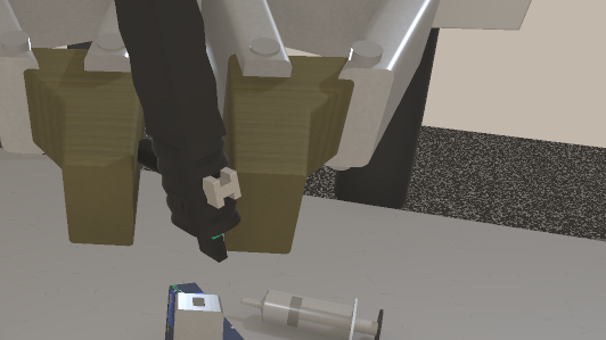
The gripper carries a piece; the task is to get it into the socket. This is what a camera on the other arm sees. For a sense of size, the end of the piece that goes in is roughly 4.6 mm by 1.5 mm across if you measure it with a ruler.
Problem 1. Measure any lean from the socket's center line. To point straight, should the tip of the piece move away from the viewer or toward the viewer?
toward
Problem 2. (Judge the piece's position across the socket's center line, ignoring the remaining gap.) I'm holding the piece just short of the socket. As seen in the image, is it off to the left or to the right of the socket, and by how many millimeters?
To the right, 2 mm
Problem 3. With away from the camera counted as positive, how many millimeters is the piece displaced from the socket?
-3 mm
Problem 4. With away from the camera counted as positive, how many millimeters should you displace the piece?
3 mm
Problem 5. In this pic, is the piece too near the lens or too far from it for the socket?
Too near
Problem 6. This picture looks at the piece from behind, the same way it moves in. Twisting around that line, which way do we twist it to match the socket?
Clockwise.
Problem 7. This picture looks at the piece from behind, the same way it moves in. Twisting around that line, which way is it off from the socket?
Counterclockwise.
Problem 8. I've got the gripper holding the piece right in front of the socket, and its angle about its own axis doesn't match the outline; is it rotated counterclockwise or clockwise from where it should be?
It's rotated 32° counterclockwise from where it should be.
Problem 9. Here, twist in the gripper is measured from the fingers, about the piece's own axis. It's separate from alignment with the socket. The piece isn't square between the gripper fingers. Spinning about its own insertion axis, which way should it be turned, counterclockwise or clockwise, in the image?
clockwise
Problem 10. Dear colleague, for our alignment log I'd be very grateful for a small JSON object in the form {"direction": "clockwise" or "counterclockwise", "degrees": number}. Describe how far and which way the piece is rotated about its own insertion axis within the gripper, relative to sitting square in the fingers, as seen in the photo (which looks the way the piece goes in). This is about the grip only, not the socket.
{"direction": "counterclockwise", "degrees": 35}
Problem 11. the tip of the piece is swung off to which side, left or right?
right
